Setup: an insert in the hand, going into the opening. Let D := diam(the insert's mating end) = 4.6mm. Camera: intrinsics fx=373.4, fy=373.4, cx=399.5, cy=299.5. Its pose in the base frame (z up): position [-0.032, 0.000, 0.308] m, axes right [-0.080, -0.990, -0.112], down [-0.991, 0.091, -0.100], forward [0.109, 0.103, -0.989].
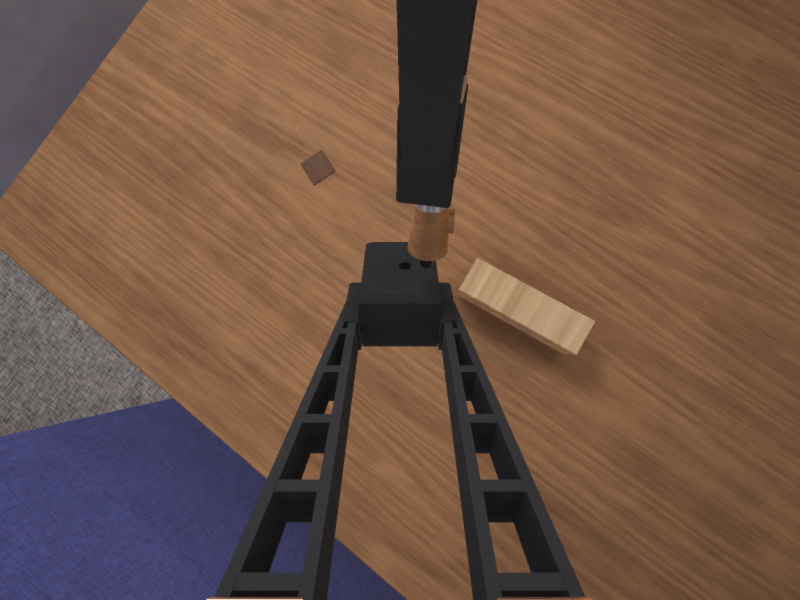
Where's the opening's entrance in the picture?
(405, 265)

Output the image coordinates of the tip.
(426, 264)

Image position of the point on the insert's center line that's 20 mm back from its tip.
(430, 214)

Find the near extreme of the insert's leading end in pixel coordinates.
(426, 268)

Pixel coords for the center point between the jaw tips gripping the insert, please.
(428, 185)

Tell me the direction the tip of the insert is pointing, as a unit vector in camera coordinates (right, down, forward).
[-0.02, 0.70, 0.71]

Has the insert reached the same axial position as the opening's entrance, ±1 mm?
no

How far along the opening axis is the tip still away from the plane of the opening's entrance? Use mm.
8 mm

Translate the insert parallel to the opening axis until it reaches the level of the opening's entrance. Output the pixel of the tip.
(425, 282)

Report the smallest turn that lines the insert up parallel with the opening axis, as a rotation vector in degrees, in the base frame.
[0, 5, 1]

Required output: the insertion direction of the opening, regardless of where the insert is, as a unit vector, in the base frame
[-0.68, 0.14, -0.72]

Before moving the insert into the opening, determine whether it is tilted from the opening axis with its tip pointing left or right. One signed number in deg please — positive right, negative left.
-1

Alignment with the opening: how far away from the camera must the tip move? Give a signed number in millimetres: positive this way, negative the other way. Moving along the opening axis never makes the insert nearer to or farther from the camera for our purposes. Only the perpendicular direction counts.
10

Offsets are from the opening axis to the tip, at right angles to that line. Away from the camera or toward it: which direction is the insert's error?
Toward the camera.

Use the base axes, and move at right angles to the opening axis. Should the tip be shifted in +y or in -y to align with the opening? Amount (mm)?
+y, 7 mm

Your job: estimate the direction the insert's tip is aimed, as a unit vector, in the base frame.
[-0.62, 0.16, -0.77]

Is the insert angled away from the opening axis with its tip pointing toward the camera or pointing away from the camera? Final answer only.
away

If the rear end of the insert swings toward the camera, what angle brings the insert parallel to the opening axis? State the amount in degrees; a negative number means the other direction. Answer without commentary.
-5

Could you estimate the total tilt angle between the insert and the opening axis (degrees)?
5 deg
